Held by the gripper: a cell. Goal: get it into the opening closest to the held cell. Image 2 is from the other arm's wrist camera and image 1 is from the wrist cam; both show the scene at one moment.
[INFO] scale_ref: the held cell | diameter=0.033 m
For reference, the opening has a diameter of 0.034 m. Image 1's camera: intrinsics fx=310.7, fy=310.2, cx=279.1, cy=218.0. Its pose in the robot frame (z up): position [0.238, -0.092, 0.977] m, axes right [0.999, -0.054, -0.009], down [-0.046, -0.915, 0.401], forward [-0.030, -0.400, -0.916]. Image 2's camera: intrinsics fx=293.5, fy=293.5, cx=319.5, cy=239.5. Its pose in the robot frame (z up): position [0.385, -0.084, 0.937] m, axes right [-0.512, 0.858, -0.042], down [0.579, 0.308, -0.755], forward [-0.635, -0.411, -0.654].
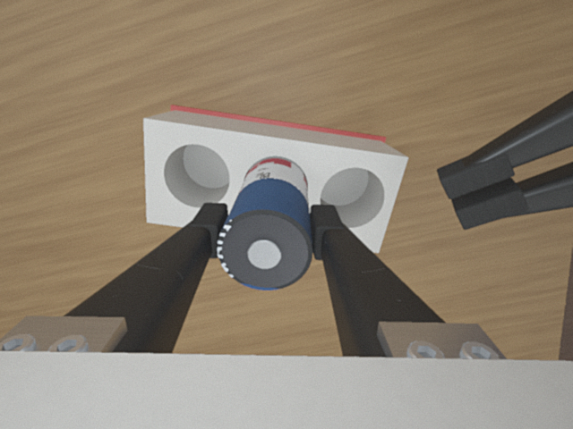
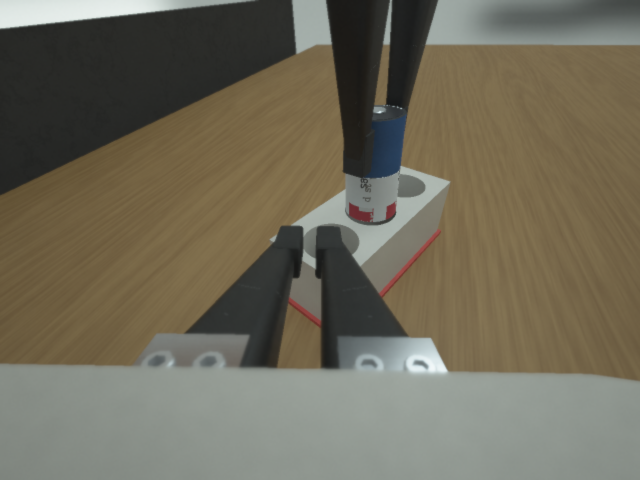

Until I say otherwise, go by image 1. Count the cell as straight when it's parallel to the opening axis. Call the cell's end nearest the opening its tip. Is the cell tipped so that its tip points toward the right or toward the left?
Its tip points toward the right.
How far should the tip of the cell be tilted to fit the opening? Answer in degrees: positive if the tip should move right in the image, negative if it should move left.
-2°
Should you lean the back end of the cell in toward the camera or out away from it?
toward
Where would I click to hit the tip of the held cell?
[275, 189]
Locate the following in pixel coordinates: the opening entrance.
[275, 188]
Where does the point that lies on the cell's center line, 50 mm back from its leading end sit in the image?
[267, 237]
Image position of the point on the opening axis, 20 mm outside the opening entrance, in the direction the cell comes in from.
[274, 201]
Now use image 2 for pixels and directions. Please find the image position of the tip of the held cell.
[370, 208]
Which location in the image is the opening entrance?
[370, 209]
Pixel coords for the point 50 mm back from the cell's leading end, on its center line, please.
[374, 132]
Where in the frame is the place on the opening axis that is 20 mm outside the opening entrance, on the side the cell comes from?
[372, 183]
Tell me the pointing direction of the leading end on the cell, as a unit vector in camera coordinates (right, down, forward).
[0.06, 0.79, 0.61]
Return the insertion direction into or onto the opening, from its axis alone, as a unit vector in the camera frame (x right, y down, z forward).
[0.04, 0.76, 0.65]
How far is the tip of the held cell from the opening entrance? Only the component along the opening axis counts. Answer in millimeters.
1.1 mm
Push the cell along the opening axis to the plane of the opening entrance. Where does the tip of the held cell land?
[370, 209]
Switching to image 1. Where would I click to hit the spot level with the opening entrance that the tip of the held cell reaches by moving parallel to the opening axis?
[275, 188]
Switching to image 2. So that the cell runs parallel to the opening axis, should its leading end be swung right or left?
left
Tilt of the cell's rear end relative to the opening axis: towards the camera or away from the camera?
away
